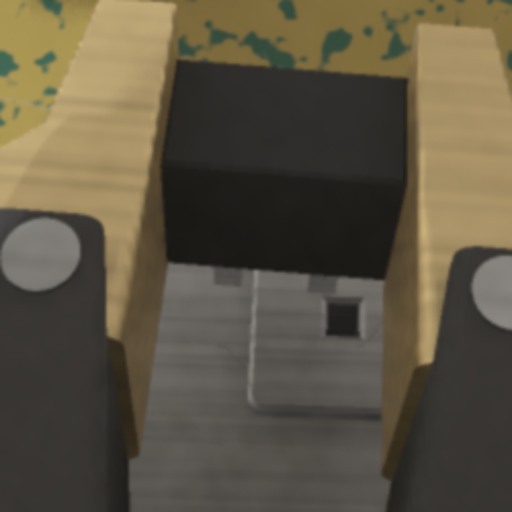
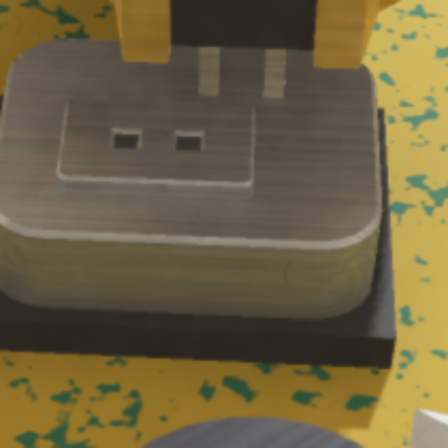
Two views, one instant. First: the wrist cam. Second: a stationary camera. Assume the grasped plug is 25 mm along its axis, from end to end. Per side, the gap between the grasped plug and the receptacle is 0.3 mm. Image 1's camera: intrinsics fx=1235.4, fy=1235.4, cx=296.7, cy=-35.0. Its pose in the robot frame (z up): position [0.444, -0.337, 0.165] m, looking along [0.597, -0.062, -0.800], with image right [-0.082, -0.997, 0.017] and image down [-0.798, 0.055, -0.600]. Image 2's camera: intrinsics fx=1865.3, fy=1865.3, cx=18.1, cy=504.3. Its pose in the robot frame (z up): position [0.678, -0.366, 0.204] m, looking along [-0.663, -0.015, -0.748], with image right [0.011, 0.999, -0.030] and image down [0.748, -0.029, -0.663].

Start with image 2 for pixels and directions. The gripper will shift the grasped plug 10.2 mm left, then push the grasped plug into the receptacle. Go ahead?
Not yet. Swing the grasped plug's top 3° away from the camera, pivoting on its lower end. Twist it 2° counterclockwise, as seen from its top. Then make that move, and slide it straight in.
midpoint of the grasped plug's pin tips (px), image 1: (275, 276)
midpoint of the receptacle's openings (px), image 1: (387, 319)
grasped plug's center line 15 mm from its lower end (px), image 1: (282, 188)
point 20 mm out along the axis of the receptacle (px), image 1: (406, 224)
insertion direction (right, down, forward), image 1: [-0.02, 0.60, 0.80]
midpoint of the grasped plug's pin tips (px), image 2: (241, 90)
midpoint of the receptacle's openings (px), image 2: (157, 139)
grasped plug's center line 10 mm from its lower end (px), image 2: (243, 24)
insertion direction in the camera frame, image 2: [0.03, 0.66, 0.75]
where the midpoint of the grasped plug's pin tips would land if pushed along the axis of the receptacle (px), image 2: (237, 144)
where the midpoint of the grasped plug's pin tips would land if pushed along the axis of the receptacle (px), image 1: (275, 312)
